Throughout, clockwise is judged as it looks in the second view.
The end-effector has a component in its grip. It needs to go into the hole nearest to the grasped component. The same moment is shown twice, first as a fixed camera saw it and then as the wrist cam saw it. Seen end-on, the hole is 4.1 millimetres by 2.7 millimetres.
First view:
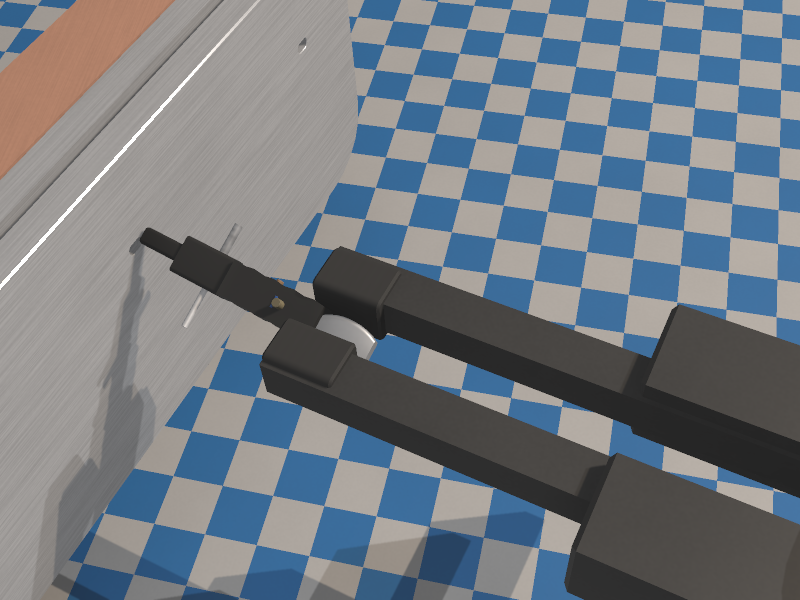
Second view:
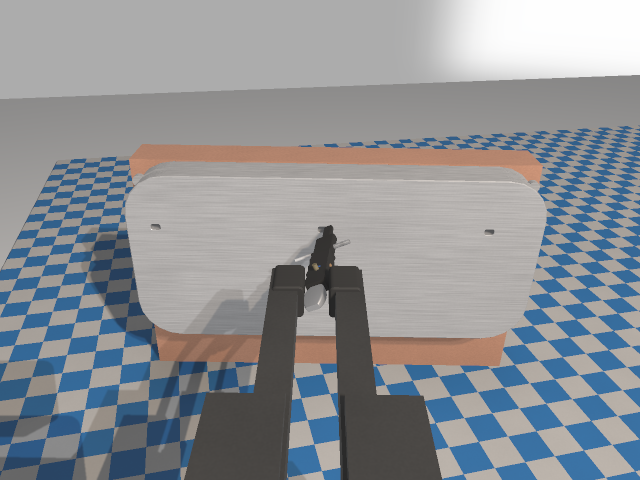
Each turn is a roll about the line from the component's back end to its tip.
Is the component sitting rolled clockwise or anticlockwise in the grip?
Anticlockwise
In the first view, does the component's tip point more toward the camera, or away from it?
Away
